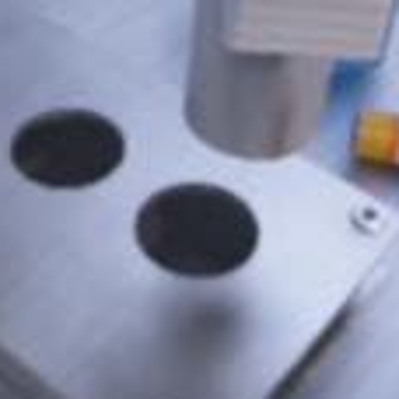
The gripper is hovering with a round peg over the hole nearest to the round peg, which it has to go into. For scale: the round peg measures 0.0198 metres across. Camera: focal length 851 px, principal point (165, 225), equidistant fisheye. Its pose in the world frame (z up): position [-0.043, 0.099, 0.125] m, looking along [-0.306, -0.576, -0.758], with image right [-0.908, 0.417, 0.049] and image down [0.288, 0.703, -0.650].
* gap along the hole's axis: 25.0 mm
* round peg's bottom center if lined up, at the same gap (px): (210, 116)

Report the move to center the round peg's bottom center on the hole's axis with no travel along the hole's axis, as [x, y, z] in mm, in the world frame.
[5.6, -1.9, 0.0]
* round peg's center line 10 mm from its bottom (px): (260, 59)

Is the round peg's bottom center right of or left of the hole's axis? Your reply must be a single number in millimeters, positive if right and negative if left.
5.7

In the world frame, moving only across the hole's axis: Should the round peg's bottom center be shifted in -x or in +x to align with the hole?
+x

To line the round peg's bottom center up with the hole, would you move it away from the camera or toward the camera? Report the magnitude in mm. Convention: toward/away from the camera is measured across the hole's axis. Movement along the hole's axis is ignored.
1.5 mm toward
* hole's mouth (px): (197, 228)

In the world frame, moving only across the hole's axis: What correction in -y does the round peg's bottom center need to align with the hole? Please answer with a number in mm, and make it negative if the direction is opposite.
1.9
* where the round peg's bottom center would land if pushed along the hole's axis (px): (232, 226)
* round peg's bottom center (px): (250, 115)
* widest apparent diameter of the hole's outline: 127 px
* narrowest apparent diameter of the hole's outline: 96 px

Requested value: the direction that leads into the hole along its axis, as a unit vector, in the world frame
[0.00, 0.00, -1.00]
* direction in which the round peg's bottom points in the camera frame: [-0.07, 0.68, 0.73]
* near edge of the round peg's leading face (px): (245, 159)

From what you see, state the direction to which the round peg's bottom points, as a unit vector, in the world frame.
[0.04, 0.03, -1.00]
